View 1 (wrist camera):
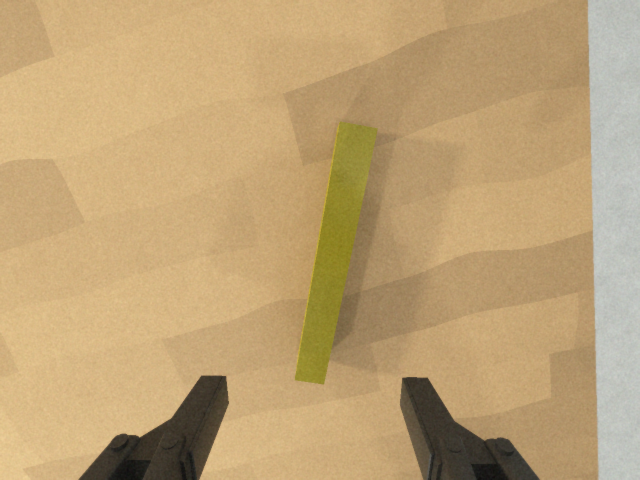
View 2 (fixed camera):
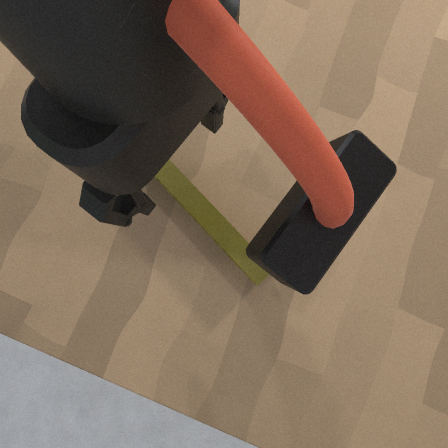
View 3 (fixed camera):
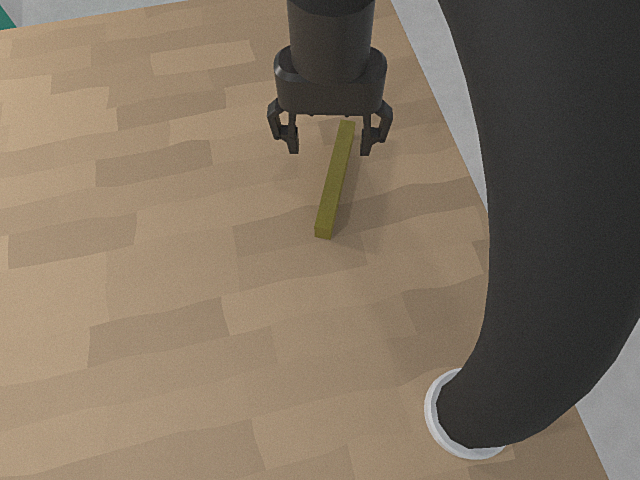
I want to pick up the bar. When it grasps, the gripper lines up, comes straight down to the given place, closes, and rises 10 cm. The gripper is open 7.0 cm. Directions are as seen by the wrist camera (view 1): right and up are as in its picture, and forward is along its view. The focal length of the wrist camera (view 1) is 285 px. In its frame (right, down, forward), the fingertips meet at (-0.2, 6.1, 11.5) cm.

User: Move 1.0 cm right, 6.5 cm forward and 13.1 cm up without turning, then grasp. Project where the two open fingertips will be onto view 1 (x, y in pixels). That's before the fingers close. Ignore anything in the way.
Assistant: (276, 128) and (387, 128)

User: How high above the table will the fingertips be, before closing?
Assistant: 0.6 cm

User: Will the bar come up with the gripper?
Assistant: Yes.

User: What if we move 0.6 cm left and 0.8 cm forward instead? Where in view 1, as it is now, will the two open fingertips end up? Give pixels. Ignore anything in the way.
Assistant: (221, 379) and (382, 380)

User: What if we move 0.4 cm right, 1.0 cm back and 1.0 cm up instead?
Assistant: (229, 377) and (419, 379)
